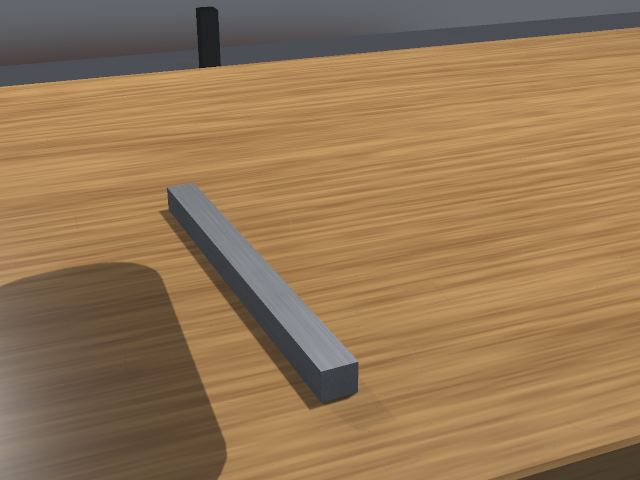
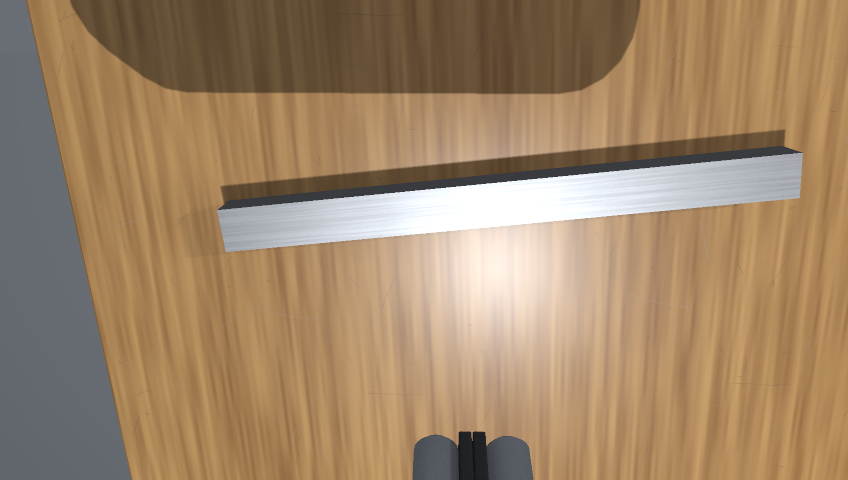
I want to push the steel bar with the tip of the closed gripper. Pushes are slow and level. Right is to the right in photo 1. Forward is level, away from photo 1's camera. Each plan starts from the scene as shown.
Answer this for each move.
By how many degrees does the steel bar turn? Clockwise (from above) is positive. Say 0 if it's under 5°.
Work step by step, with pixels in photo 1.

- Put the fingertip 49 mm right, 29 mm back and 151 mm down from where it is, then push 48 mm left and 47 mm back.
Center of mass: (244, 270)
Path: (371, 309) to (265, 363)
Looking along the push, its line passes 76 mm left of the center of mass.
Pushing on the left turns it clockwise.
Answer: 16

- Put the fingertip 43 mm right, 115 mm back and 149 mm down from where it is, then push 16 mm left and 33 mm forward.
Center of mass: (244, 270)
Path: (369, 416) to (327, 368)
Looking along the push, its line passes 2 mm left of the center of mass.
That leaves almost no lever to turn it.
Answer: 0
